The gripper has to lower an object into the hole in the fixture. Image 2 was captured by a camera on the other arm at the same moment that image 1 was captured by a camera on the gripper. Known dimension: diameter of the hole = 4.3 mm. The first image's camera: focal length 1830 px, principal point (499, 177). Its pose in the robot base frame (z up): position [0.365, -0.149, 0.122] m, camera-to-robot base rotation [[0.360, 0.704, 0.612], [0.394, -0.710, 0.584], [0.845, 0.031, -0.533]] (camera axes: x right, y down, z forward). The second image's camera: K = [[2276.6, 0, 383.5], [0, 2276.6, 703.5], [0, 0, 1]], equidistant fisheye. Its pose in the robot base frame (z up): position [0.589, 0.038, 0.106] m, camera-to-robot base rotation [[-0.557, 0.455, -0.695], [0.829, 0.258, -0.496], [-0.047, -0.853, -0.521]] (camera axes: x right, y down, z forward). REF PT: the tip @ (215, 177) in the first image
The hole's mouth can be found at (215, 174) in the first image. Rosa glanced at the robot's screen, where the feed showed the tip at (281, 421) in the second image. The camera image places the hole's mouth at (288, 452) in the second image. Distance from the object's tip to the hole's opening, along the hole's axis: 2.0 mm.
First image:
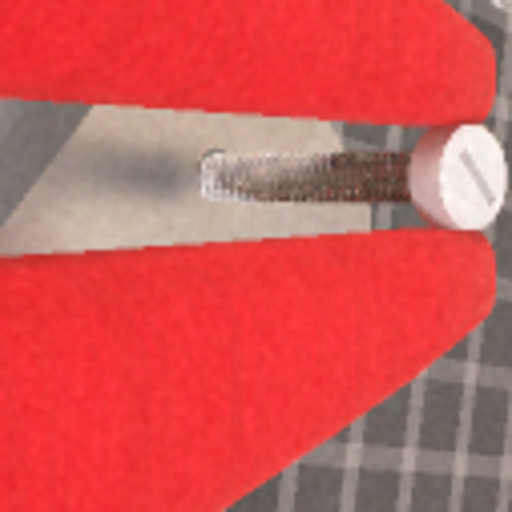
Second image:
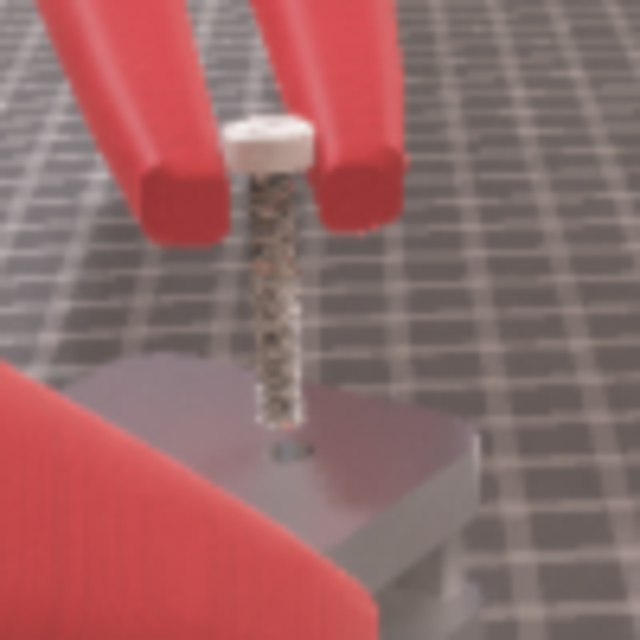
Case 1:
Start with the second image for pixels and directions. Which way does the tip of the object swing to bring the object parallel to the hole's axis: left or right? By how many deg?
1.2° right
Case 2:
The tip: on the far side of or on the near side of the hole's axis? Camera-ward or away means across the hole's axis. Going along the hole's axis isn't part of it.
far side
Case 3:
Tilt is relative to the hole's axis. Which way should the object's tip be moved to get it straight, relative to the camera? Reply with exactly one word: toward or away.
away
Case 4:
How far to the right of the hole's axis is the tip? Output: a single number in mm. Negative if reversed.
-0.4
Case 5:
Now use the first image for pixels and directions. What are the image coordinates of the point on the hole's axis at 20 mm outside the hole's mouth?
(417, 182)
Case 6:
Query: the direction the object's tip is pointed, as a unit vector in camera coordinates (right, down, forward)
[-0.80, 0.00, 0.60]
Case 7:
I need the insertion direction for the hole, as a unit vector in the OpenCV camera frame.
[-0.85, -0.03, 0.53]
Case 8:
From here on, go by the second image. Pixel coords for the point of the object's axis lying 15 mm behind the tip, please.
(272, 255)
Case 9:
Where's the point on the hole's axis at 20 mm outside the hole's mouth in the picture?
(272, 235)
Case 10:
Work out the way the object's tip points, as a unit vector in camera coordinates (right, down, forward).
[0.03, 0.89, 0.45]
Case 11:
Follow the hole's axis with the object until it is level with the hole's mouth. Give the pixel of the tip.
(282, 441)
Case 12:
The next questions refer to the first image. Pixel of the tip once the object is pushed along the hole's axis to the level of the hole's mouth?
(196, 176)
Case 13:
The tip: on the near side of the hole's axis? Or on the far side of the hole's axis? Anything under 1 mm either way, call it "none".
near side
